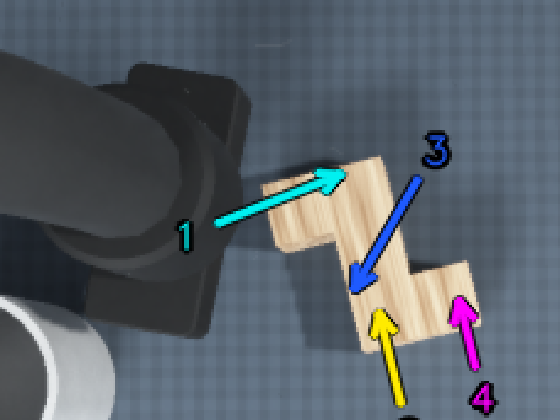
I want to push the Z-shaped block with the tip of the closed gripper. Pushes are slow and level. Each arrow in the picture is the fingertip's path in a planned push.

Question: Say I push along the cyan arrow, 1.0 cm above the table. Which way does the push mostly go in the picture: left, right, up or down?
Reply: right

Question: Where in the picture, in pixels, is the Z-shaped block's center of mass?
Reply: [374, 257]

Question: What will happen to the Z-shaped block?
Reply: It slides, and turns clockwise by about 30° (seen from above).
